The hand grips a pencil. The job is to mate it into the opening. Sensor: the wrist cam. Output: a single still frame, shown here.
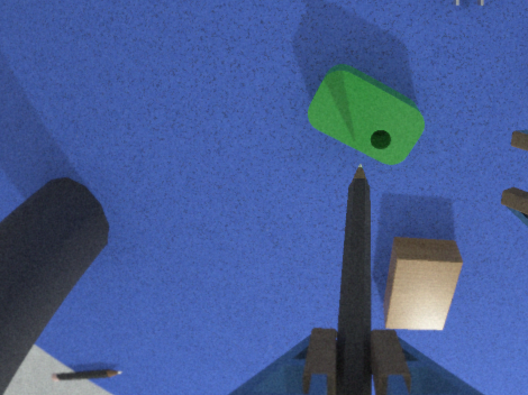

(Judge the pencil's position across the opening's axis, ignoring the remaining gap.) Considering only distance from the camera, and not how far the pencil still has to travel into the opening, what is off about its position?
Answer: It is too far from the camera
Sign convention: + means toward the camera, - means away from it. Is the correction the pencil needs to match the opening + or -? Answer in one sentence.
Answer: The correction is +.
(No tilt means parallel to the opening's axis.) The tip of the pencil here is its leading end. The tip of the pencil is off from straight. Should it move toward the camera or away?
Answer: away
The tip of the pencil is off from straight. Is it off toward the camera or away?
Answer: toward
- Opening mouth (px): (380, 139)
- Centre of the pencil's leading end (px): (360, 164)
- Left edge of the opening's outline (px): (370, 140)
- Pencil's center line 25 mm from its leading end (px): (359, 190)
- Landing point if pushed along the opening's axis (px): (360, 159)
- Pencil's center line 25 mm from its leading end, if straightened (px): (360, 186)
